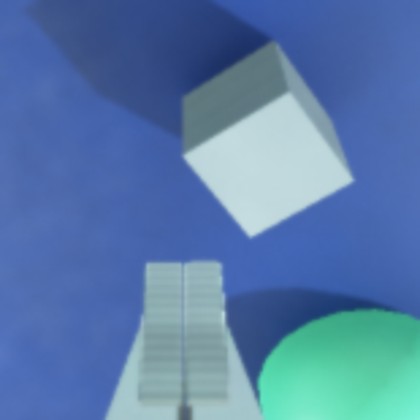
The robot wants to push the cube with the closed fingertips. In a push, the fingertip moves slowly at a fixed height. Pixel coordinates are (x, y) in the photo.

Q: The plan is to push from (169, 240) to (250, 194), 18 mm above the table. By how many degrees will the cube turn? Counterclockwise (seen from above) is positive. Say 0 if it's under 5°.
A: 26
